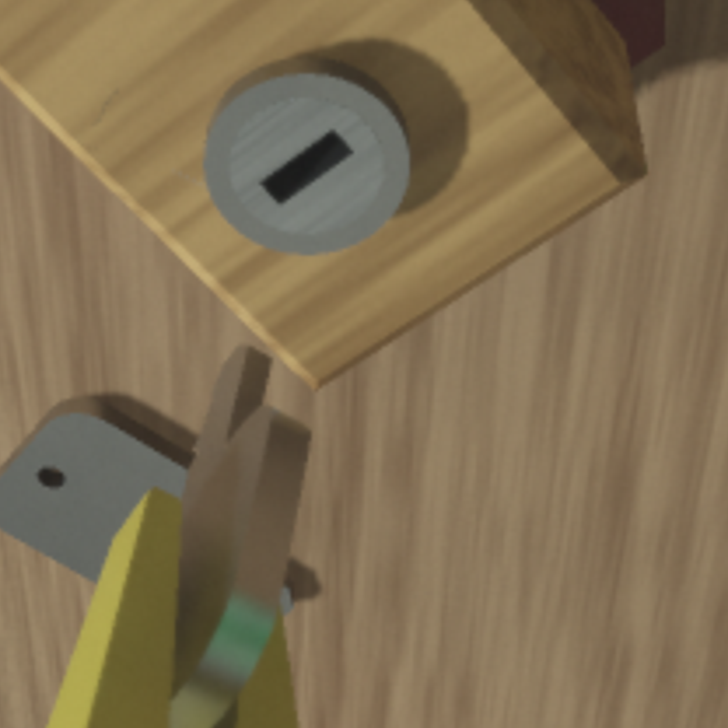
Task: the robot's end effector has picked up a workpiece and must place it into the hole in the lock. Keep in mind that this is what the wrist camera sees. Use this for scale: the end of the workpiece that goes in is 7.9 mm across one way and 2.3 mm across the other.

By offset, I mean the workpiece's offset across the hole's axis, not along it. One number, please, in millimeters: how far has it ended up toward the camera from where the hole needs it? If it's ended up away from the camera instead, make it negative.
-3.8 mm
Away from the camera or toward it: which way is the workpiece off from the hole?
away
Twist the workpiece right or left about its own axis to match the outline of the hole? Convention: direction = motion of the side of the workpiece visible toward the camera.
right
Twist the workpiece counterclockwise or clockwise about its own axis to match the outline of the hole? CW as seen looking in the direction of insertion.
clockwise
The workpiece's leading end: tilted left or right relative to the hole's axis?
right
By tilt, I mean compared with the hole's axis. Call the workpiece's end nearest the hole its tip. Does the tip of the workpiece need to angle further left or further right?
Further left
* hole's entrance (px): (306, 167)
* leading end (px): (241, 361)
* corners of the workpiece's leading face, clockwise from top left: (237, 345), (260, 359), (246, 377), (222, 364)
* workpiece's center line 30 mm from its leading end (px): (181, 609)
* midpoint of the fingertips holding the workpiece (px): (194, 531)
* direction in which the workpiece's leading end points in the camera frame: [0.15, -0.68, 0.72]
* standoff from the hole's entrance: 24.9 mm
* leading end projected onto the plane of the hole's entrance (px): (256, 200)
